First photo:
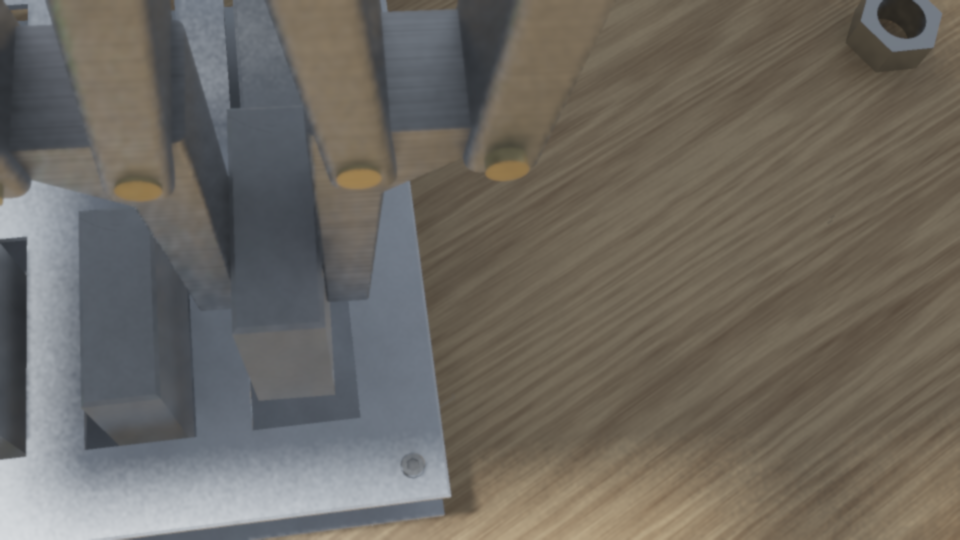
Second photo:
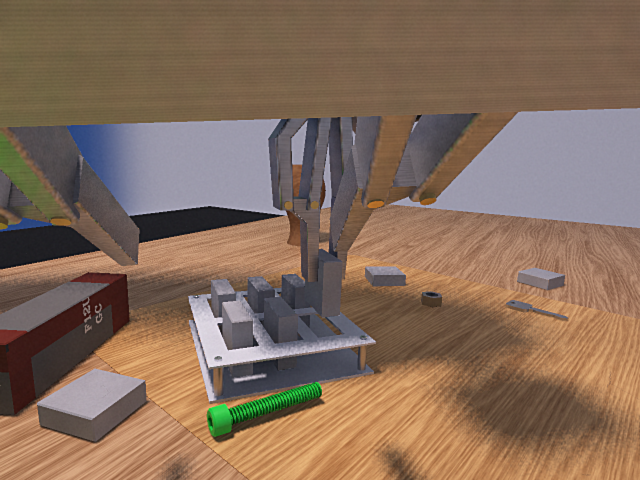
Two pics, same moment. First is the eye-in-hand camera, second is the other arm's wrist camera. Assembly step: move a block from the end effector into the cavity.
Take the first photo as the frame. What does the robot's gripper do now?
Twist the block 2° counterclockwise, as seen from its tail end. Then slide it straight in.
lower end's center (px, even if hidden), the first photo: x=292, y=300
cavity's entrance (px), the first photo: x=297, y=314
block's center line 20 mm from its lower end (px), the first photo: x=282, y=252
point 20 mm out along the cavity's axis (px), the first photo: x=288, y=271
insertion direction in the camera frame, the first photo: [-0.09, 0.36, 0.93]
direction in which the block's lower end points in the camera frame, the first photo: [-0.09, 0.36, 0.93]
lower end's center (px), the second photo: x=321, y=307
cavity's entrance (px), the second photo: x=319, y=323
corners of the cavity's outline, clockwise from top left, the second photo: x=296, y=314, x=320, y=311, x=345, y=334, x=318, y=337
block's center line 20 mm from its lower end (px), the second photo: x=322, y=276
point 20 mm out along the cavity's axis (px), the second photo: x=320, y=293
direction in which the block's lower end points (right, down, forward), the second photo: [-0.03, 0.98, 0.21]
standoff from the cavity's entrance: 11.3 mm
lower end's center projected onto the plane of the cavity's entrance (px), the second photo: x=320, y=324
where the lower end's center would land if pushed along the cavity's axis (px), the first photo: x=297, y=323
